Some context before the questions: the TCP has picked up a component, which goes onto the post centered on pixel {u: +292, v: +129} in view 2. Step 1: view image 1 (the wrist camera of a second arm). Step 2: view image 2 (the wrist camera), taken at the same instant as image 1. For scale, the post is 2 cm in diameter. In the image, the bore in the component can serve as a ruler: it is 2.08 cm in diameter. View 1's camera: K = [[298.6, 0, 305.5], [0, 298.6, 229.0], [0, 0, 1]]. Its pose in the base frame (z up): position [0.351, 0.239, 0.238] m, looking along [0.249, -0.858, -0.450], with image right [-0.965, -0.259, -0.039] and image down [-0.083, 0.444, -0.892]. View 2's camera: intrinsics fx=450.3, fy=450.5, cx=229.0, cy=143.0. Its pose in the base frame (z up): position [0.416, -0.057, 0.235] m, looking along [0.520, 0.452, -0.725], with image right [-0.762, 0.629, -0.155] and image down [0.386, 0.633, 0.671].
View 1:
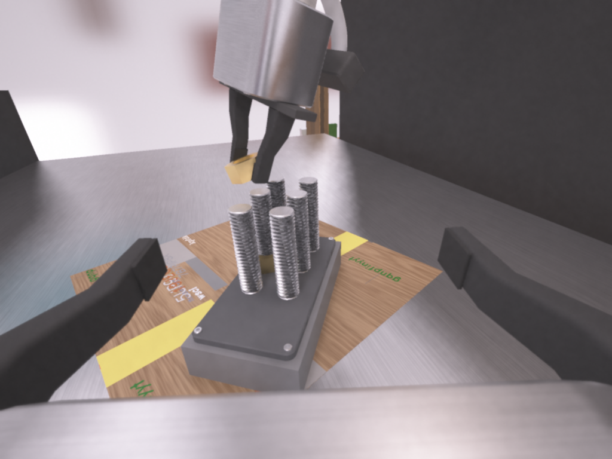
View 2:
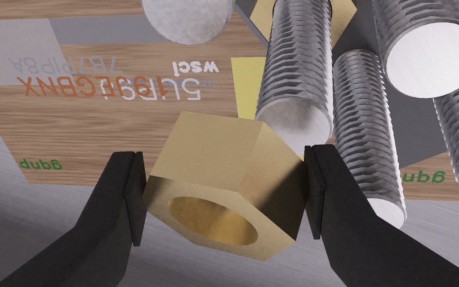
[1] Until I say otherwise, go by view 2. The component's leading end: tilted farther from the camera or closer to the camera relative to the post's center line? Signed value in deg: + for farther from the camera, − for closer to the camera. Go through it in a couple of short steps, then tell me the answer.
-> Leading end at (237, 158)
10 mm back along its center line: (222, 194)
If it were straight, that would be at (230, 190)
The difference has a component of 7.0 px farther from the camera
At about 2.96 px/mm, that's 7.0 / 2.96 = 2.4 mm
Its back end leans asin(2.4 / 10) = 14° that way, so its leading end points closer to the camera
=> -14

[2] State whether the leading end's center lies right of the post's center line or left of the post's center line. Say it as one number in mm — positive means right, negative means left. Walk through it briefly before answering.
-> Leading end at (237, 158), post at (292, 129)
Gap along the axis ≈ 11.2 mm
Pushed straight on, it lands at (243, 128)
Its miss has a component of 48.8 px left
Scale that way ≈ 4.0 px/mm
Offset = 48.8 / 4.0 = 12.2 mm
=> -12.2

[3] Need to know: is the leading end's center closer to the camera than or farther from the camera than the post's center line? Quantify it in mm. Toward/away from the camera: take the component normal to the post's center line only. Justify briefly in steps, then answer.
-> View 2: leading end at (237, 158), post at (292, 129)
View 1: leading end at (251, 176), post at (259, 191)
Let g be the gap along the axis, d the offset away from view 2's camera, and s the offset to the right in view 2
s ≈ -12.2 mm
In view 2 it looks 7.7 mm out along the axis: 0.65 g + 0.76 d + 0.06 s = 7.7
In view 1 it looks 14.0 mm out along the axis: 0.95 g - 0.12 d - 0.3 s = 14.0
Solving: g = 11.1 mm, d = 1.6 mm
=> farther, 1.6 mm

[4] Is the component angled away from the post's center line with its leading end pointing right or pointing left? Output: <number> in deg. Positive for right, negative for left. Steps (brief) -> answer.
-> Leading end at (237, 158)
10 mm back along its center line: (222, 194)
If it were straight, that would be at (230, 190)
The difference has a component of 7.6 px left
At about 4.51 px/mm, that's 7.6 / 4.51 = 1.7 mm
Its back end leans asin(1.7 / 10) = 10° that way, so its leading end points right
=> 10
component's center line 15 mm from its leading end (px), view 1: (244, 161)
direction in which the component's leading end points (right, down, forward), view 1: [0.33, 0.85, 0.41]
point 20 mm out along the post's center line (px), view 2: (287, 189)
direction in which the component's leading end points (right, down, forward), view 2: [0.33, -0.79, 0.52]
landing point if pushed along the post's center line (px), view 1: (252, 188)
